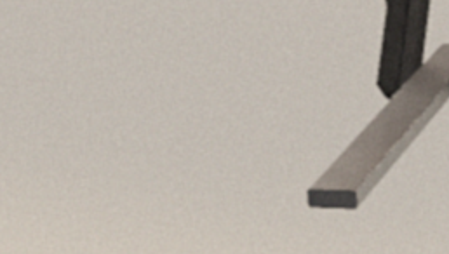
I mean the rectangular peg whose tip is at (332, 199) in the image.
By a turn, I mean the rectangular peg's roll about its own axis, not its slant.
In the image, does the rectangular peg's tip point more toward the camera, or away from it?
toward
